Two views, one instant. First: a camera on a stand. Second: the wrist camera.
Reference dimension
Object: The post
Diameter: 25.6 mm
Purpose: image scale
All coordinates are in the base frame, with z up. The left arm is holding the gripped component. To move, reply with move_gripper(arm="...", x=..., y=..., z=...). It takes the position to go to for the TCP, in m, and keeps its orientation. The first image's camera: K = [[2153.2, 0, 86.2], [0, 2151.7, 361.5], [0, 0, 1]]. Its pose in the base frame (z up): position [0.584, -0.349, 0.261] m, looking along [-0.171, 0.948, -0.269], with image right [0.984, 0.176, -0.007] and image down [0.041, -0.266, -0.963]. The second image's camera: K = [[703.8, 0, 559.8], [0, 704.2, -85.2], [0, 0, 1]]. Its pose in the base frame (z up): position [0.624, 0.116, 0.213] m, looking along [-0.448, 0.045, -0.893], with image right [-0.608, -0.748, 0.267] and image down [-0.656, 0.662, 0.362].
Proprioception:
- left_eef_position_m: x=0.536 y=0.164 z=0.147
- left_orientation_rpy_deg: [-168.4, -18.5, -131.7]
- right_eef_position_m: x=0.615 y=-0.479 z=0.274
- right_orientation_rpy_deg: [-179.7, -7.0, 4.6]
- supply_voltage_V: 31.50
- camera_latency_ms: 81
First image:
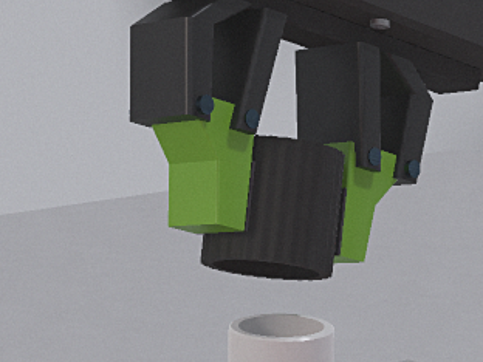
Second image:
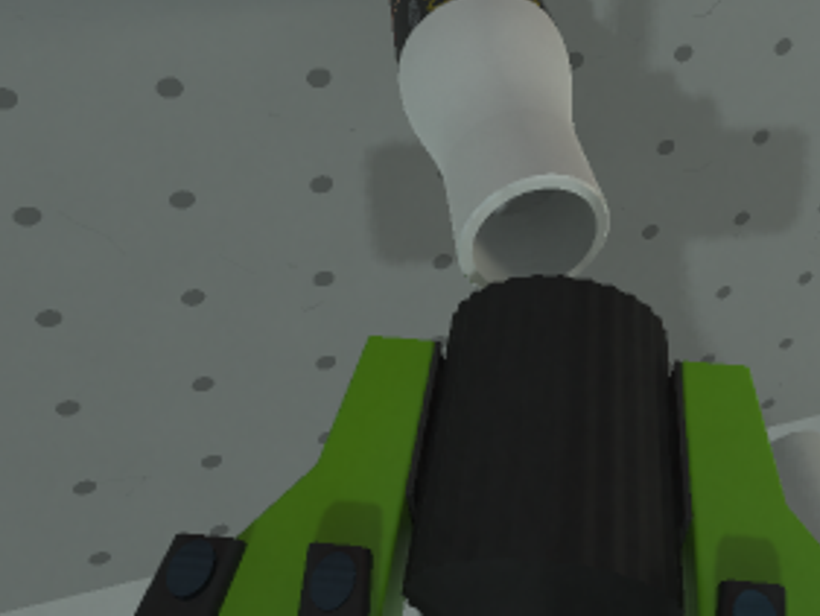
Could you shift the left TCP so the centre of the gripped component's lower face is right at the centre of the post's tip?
move_gripper(arm="left", x=0.540, y=0.161, z=0.134)

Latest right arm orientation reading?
[-179.7, -7.0, 4.6]

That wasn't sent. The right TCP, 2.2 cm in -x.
move_gripper(arm="right", x=0.593, y=-0.479, z=0.274)
